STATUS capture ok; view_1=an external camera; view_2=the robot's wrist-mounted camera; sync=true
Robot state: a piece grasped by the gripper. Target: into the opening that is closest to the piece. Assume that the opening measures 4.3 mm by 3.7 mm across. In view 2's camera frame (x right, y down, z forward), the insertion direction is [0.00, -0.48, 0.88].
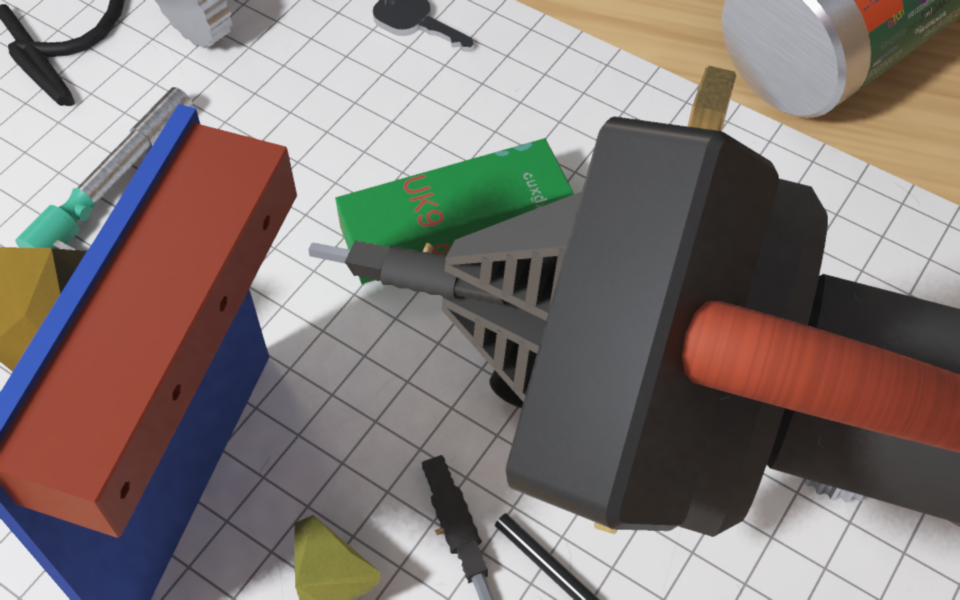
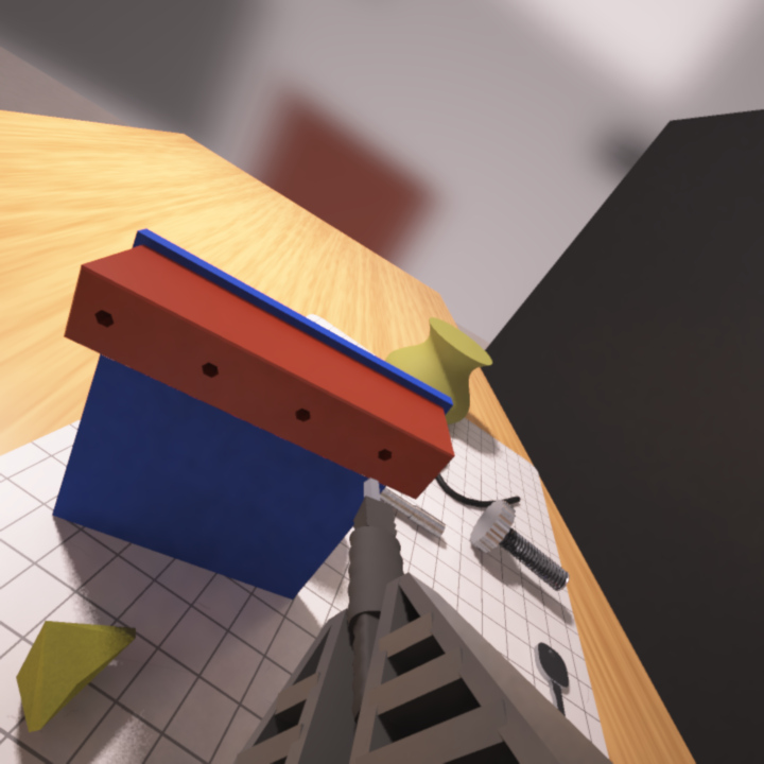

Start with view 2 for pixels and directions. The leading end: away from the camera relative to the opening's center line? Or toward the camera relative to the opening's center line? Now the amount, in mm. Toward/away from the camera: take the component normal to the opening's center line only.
Toward, 2.1 mm
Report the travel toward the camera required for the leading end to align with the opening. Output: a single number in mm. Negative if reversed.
-2.1
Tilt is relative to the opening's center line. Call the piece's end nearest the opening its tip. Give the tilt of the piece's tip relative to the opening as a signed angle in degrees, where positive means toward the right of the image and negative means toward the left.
-3°
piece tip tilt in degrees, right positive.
-3
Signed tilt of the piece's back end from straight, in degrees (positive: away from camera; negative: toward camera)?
-14°
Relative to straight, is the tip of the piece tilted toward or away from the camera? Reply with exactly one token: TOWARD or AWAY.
AWAY
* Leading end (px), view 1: [312, 249]
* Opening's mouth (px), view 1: [266, 222]
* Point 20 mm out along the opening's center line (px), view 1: [342, 243]
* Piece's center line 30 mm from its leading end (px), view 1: [421, 271]
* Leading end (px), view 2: [371, 484]
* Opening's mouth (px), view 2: [384, 455]
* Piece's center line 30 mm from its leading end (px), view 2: [377, 575]
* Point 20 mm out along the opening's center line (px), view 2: [385, 511]
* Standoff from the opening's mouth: 13.7 mm
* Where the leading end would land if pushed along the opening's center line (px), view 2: [372, 448]
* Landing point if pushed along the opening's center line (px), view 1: [259, 235]
